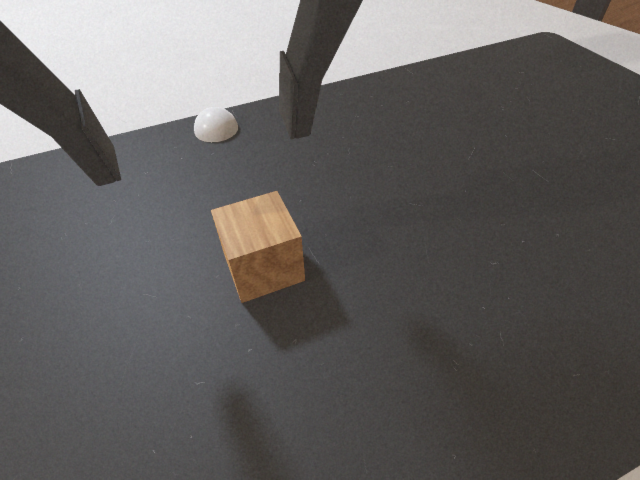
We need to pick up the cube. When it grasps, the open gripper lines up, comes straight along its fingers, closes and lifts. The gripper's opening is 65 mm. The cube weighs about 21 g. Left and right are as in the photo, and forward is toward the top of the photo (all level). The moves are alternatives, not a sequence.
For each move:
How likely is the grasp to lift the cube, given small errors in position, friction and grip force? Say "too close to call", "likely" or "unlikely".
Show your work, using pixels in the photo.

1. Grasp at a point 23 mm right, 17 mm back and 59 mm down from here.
Open fingertips: (207, 291) and (341, 249)
Their height above the table: 13 mm
Way in: clear.
The fingers overlap it by 19 mm from their tips.
Width at the pads: 33 mm
Once gripped, the pads press on it head-on.
Weight: about 21 g
Center of mass: (259, 246)
The pads can hold that.
Answer: likely

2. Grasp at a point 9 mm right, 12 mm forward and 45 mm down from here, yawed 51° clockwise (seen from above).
Open fingertips: (197, 184) and (304, 228)
Their height above the table: 27 mm
Way in: a finger hits the cube at (298, 237).
Answer: unlikely

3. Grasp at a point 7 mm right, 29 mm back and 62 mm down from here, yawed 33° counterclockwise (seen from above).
Open fingertips: (185, 347) and (285, 249)
Their height above the table: 10 mm
Way in: a finger hits the cube at (293, 223).
Answer: unlikely

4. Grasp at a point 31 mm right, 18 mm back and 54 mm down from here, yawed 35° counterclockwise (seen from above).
Open fingertips: (245, 315) and (331, 221)
Their height above the table: 18 mm
Way in: clear.
The fingers overlap it by 14 mm from their tips.
They meet a corner or a slope.
That's too steep for friction to hold.
Answer: unlikely

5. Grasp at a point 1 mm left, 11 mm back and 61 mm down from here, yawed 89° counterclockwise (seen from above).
Open fingertips: (214, 218) and (243, 317)
Their height above the table: 11 mm
Way in: clear.
The fingers overlap it by 26 mm from their tips.
Width at the pads: 32 mm
Once gripped, the pads press on it head-on.
Weight: about 21 g
Center of mass: (259, 246)
The pads can hold that.
Answer: likely

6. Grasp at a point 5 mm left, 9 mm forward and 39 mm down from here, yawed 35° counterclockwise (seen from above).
Open fingertips: (165, 244) and (261, 165)
Their height above the table: 32 mm
Way in: clear.
The fingers overlap it by 3 mm from their tips.
They meet a corner or a slope.
That's too steep for friction to hold.
Answer: unlikely
